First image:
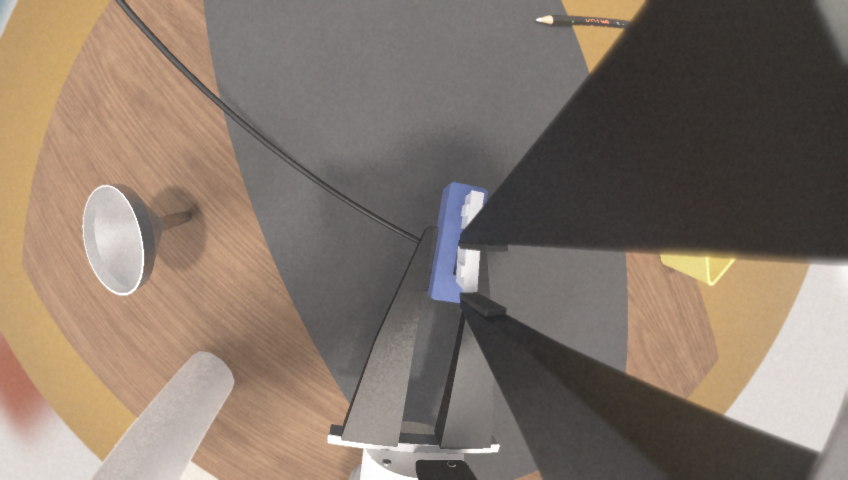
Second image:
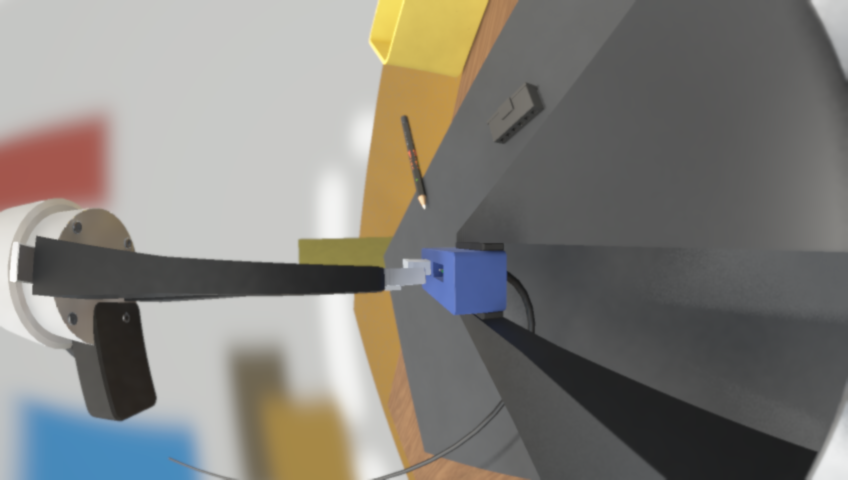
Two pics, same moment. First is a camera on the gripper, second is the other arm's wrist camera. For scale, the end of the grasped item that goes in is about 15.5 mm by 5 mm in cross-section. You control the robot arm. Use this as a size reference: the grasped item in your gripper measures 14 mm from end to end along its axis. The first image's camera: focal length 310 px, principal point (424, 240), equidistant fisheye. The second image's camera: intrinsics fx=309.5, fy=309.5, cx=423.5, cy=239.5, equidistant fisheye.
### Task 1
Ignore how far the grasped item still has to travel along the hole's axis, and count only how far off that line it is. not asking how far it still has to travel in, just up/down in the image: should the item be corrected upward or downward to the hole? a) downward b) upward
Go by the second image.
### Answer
b
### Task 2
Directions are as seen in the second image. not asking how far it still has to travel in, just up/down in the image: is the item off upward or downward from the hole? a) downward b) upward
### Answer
a
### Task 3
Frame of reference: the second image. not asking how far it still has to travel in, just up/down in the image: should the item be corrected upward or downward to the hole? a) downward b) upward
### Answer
b
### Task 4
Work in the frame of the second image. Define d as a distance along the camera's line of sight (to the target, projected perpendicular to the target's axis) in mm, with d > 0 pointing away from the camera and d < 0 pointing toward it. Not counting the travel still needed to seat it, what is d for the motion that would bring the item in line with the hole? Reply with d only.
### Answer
2
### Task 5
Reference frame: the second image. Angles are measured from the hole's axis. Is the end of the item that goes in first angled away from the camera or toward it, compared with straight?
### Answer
away
